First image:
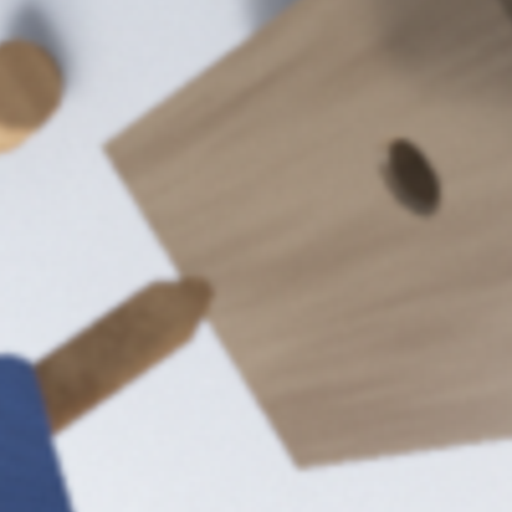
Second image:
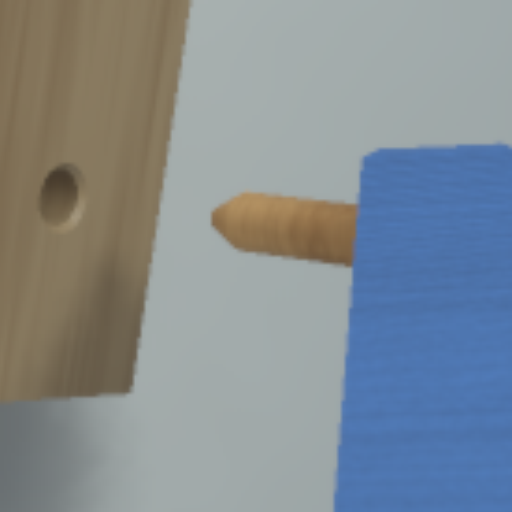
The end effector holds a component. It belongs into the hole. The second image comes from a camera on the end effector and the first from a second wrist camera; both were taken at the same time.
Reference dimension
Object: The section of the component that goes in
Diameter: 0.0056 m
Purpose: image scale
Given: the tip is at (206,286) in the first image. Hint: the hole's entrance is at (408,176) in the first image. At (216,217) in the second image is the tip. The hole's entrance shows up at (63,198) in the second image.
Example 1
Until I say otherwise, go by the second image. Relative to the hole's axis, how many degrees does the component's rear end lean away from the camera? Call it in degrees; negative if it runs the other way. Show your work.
If it were straight, the component would be seen about 55° from end-on
It's seen about 52° from end-on
Its rear end leans 55 - 52 = 3° nearer to the camera, so its tip points further from the camera
Answer: -3

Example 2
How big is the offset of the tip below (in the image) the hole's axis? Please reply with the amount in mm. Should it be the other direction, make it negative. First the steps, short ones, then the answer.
Tip at (216,217), hole at (63,198)
Gap along the axis ≈ 18.2 mm
Pushed straight in, it lands at (72,190)
Its miss has a component of 9.7 px toward the top of the picture
Scale that way ≈ 9.94 px/mm
Offset = 9.7 / 9.94 = 1.0 mm
Answer: -1.0

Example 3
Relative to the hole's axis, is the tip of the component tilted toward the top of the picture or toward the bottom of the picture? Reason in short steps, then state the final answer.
Tip at (216,217)
10 mm back along its center line: (302,229)
If it were straight, that would be at (304,234)
The difference has a component of 4.8 px toward the top of the picture
At about 10.93 px/mm, that's 4.8 / 10.93 = 0.4 mm
Its rear end leans asin(0.4 / 10) = 2° that way, so its tip points toward the bottom of the picture
Answer: Down

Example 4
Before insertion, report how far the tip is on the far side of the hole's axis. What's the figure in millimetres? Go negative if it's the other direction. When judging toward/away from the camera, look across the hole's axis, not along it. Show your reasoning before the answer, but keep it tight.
The second image: tip at (216,217), hole at (63,198)
The first image: tip at (206,286), hole at (408,176)
Let g be the gap along the axis, d the offset away from the second image's camera, and s the offset downward in the second image
s ≈ -1.0 mm
In the second image it looks 14.5 mm out along the axis: 0.76 g + 0.65 d = 14.5
In the first image it looks -1.2 mm across the axis (down is positive): -0.99 d + 0.14 s = -1.2
Solving: g = 18.2 mm, d = 1.1 mm
Answer: 1.1
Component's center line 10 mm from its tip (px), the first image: (100,360)
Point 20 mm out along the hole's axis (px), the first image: (199,309)
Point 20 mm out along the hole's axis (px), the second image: (224,229)
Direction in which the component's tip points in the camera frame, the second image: [-0.81, -0.13, 0.57]
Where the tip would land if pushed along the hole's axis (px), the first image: (395,166)
